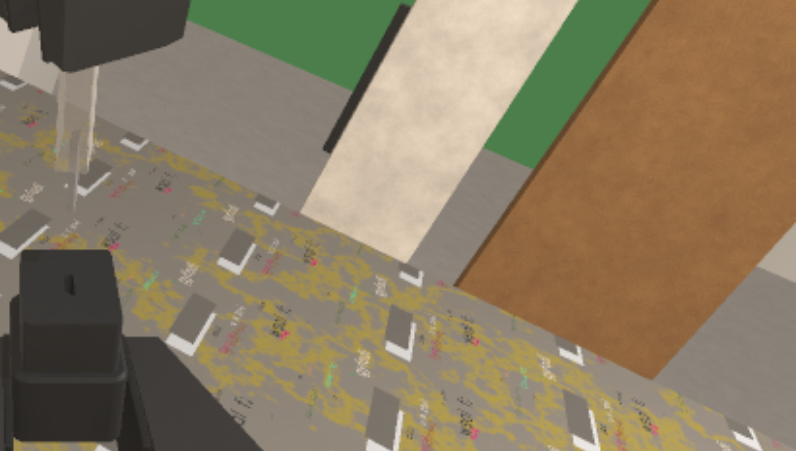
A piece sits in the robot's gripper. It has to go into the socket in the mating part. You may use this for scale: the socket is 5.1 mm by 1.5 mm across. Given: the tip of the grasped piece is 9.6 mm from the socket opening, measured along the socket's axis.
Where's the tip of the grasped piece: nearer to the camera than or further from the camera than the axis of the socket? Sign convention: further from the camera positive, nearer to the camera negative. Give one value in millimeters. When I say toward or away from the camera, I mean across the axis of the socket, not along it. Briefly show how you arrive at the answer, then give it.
Tip at (71, 205), socket at (69, 284)
Gap along the axis ≈ 9.6 mm
Pushed straight in, it lands at (68, 255)
Its miss has a component of 28.6 px further from the camera
Scale that way ≈ 3.9 px/mm
Offset = 28.6 / 3.9 = 7.3 mm
Answer: 7.3
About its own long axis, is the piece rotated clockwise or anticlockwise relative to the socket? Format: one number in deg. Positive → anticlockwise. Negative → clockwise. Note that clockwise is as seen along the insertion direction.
-10
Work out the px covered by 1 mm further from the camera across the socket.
4.1
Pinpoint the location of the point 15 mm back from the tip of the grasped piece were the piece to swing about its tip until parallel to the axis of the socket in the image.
(76, 116)
